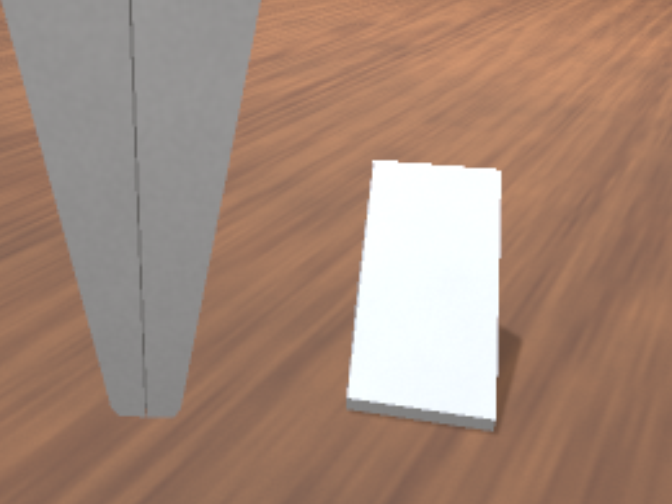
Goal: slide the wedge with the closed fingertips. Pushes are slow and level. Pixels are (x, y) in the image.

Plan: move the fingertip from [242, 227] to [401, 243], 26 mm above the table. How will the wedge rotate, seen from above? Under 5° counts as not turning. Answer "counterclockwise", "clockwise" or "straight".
straight
